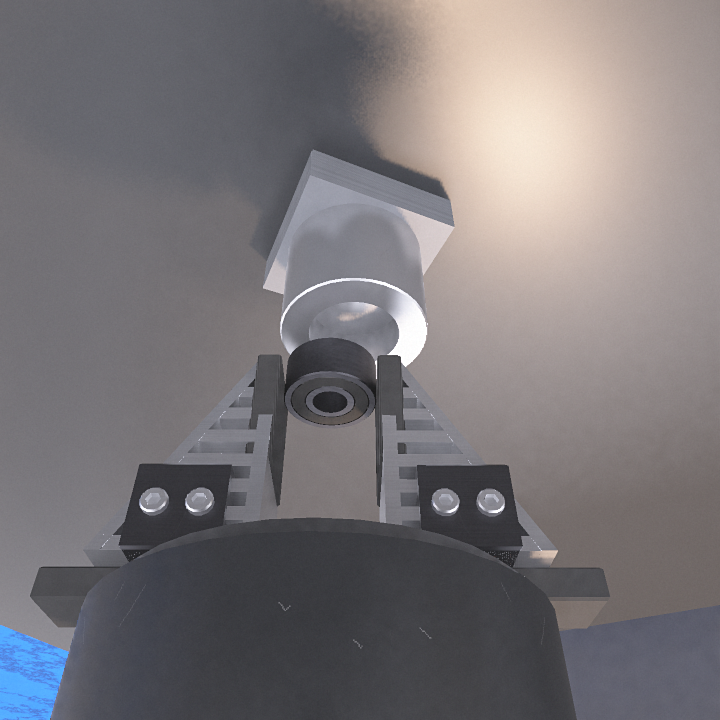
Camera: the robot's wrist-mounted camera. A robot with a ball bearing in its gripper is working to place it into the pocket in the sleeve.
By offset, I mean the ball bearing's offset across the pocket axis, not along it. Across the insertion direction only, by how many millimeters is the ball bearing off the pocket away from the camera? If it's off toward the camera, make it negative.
+6 mm
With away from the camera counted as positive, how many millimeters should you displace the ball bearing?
-6 mm
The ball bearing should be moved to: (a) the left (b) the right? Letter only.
b
